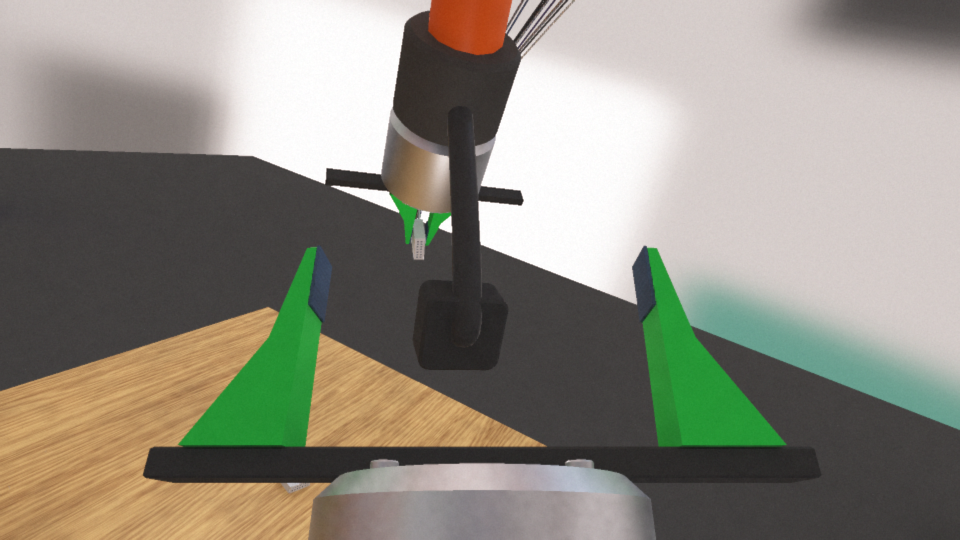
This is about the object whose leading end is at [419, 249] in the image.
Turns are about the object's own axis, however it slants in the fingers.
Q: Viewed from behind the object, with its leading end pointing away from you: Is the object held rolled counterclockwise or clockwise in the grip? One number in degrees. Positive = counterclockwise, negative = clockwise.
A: -7

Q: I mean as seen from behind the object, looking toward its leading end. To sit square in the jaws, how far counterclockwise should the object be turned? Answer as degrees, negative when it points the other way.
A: 7

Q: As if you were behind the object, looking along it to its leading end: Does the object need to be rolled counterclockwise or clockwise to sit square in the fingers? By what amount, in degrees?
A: counterclockwise, 7°

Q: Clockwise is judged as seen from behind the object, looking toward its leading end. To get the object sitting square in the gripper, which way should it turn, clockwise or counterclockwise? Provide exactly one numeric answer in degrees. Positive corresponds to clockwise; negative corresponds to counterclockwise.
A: -7
